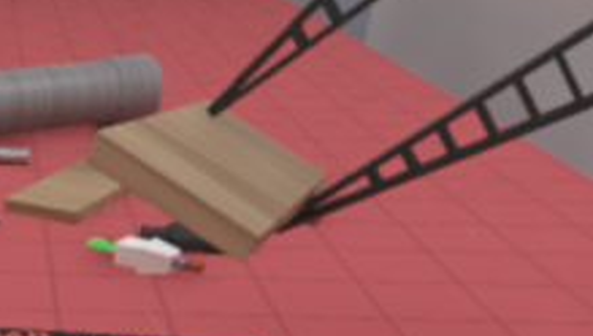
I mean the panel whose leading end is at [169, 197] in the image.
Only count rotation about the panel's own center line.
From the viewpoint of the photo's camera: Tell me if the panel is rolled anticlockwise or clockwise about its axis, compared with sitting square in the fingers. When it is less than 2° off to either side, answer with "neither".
anticlockwise
